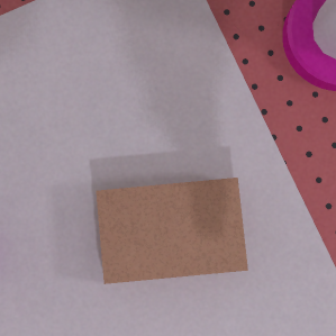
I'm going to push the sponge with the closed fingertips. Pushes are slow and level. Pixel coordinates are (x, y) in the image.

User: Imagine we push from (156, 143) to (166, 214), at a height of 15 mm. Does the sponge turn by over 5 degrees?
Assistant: No.

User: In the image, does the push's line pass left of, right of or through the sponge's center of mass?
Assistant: Through it

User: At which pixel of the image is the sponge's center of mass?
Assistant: (170, 231)

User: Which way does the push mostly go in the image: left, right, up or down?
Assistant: down
